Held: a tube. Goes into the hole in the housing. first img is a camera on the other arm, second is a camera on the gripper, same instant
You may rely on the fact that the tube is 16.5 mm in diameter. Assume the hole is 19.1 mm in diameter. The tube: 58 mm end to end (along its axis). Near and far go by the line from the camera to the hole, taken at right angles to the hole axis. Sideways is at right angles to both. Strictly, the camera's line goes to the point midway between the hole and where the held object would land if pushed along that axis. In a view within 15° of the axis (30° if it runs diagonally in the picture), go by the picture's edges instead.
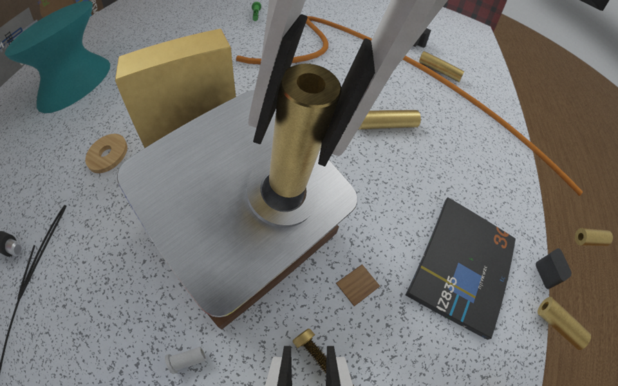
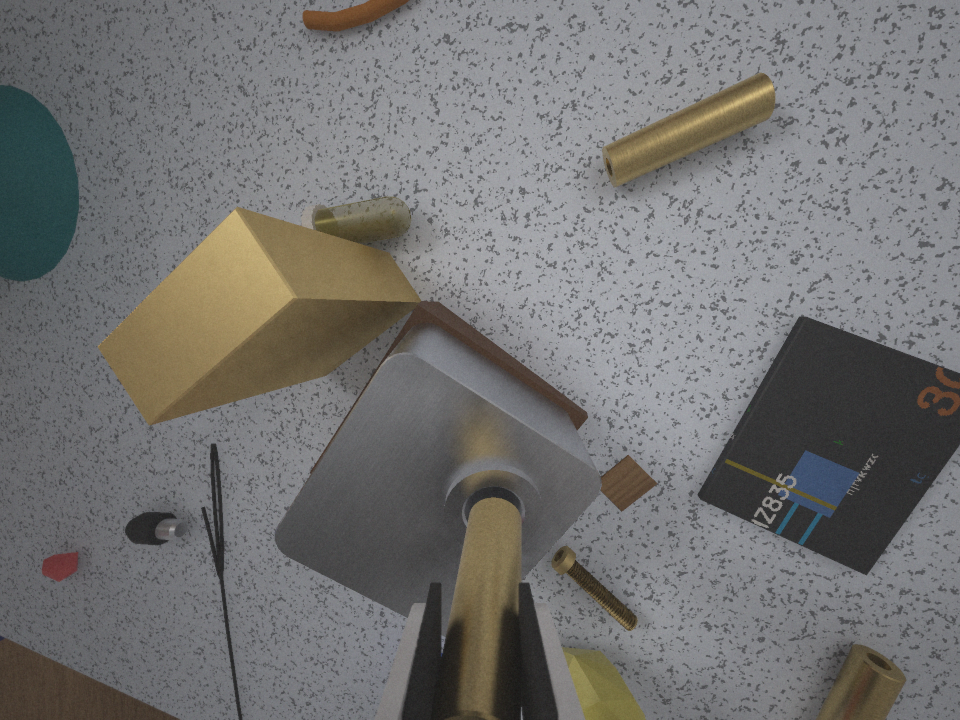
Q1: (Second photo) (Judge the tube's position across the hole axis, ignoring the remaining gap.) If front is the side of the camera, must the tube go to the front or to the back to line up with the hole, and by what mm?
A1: To the back, 2 mm.

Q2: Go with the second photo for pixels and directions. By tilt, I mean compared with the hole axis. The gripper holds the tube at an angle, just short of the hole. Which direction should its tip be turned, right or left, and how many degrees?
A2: Left, 6 degrees
